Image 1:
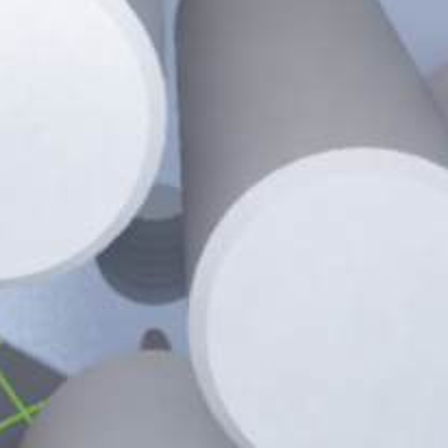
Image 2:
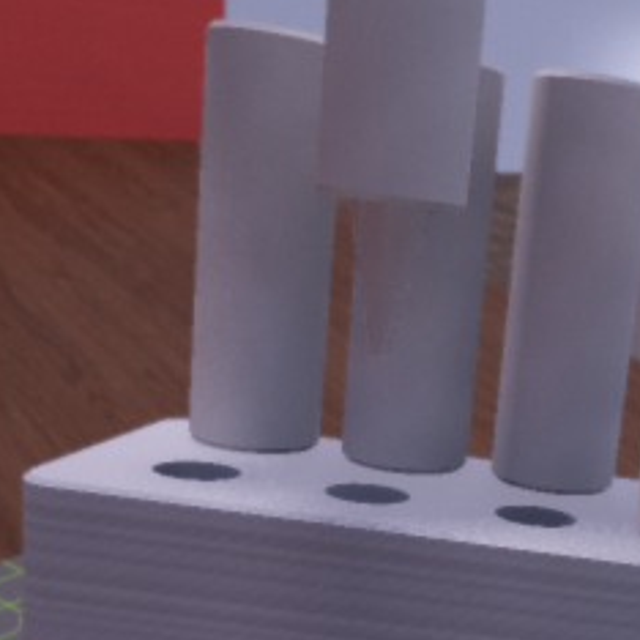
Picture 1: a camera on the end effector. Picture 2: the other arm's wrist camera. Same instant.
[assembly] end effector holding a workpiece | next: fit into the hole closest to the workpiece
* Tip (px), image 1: (154, 341)
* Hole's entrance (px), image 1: (154, 244)
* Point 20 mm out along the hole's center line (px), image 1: (154, 344)
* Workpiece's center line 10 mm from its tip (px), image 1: (154, 404)
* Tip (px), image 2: (378, 357)
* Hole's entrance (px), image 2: (367, 493)
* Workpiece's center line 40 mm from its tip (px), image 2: (403, 50)
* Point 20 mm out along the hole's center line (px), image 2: (378, 352)
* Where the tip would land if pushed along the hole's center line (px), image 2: (367, 493)
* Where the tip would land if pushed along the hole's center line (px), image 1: (154, 245)

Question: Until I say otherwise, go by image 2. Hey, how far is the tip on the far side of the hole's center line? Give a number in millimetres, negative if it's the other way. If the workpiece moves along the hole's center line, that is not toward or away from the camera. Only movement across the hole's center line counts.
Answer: -0.1
